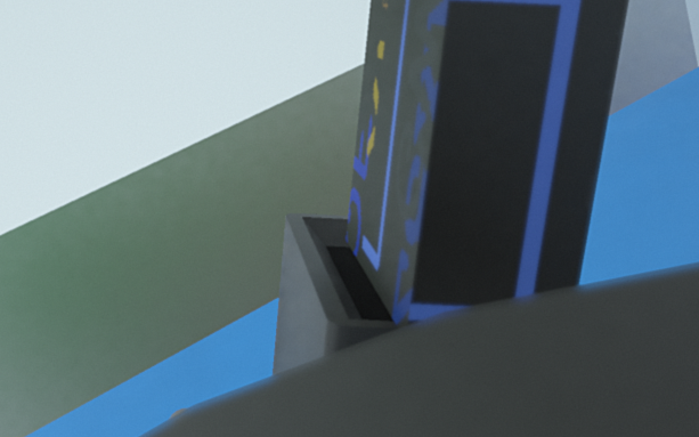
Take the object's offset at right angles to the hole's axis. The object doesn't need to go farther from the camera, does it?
Yes, it does.

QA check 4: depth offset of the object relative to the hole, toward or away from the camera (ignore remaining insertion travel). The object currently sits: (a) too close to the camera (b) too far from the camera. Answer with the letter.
a

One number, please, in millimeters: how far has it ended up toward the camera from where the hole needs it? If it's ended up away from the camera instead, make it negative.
+6.6 mm

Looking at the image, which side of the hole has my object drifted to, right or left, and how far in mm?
Right, 1.8 mm
